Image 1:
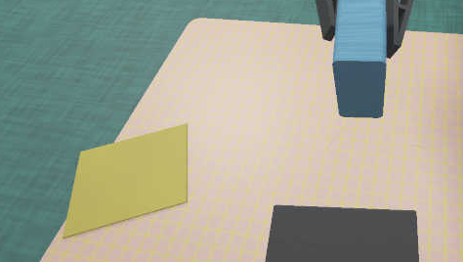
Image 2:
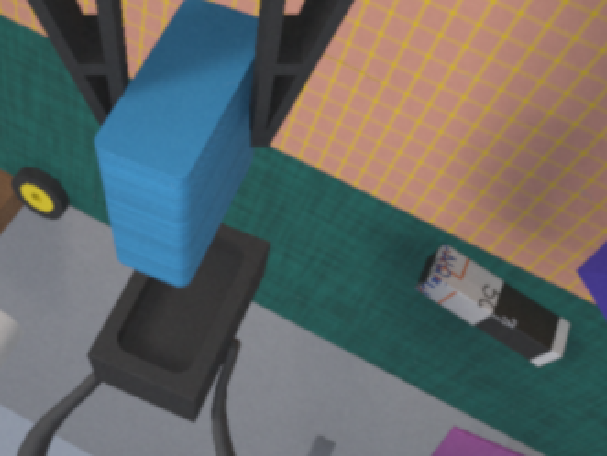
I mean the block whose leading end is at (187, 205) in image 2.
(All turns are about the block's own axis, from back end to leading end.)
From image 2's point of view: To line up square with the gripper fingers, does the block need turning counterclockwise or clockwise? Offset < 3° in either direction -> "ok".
Counterclockwise
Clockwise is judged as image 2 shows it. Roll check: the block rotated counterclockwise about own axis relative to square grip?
No
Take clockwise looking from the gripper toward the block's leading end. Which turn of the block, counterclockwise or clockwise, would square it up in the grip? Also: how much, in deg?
Counterclockwise, 25°
